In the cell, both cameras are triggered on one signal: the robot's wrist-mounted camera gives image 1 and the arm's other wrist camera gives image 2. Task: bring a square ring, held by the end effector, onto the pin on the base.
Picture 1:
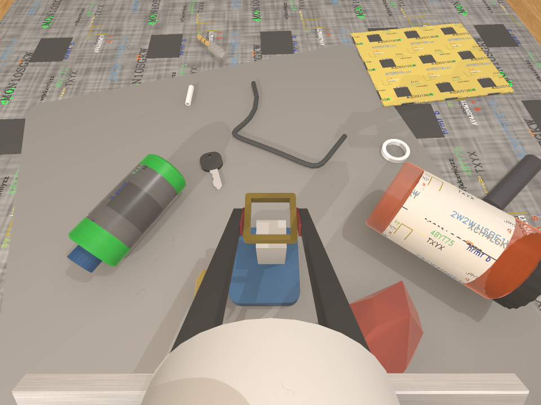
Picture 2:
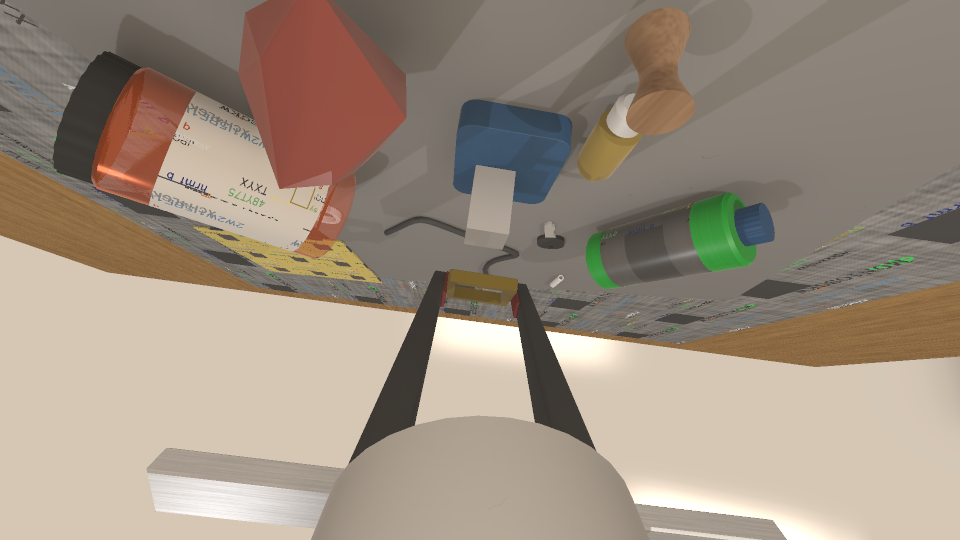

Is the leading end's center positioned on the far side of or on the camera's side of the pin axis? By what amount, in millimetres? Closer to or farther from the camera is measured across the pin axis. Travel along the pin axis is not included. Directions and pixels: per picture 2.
0.4 mm to the camera's side

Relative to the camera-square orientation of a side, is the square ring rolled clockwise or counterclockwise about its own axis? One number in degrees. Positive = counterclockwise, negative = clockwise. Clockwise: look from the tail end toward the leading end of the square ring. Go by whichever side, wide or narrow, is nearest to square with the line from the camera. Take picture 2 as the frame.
-4.0

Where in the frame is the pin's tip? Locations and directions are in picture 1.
(271, 233)

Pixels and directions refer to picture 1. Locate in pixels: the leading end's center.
(270, 219)

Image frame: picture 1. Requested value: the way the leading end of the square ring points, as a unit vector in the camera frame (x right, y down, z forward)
[0.00, 0.48, 0.88]

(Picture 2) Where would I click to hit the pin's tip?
(485, 239)

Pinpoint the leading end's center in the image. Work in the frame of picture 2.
(480, 283)

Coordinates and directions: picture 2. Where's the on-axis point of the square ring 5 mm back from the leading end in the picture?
(479, 292)

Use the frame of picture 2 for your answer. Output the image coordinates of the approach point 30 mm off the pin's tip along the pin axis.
(478, 292)

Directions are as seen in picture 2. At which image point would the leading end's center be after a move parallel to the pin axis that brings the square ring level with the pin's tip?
(486, 239)

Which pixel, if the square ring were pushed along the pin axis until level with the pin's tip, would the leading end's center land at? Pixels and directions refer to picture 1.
(270, 234)

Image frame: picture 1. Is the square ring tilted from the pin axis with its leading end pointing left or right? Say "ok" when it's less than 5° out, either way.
ok
